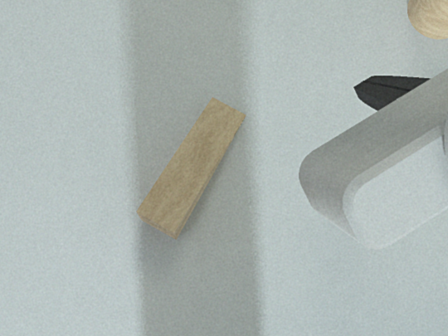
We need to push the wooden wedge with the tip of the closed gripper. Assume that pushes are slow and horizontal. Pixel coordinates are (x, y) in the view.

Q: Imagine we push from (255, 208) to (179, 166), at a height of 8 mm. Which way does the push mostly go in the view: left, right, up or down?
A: left

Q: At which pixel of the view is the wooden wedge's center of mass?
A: (184, 181)

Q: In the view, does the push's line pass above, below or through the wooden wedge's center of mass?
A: Above it

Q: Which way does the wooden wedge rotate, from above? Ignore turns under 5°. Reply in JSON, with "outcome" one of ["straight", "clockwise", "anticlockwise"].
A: {"outcome": "anticlockwise"}
